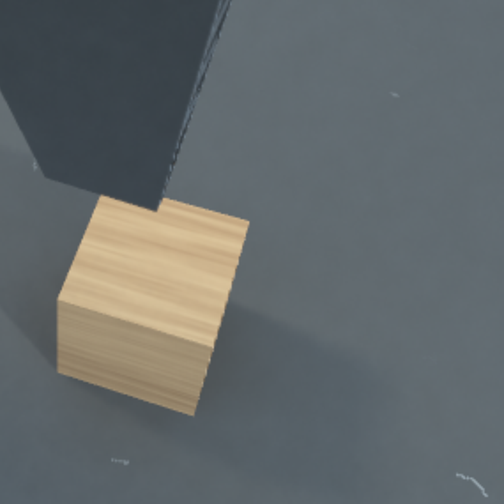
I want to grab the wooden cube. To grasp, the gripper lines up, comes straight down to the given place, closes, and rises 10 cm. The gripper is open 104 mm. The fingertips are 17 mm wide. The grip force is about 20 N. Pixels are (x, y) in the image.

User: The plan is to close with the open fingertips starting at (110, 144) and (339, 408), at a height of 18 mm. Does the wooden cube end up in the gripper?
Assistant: No.
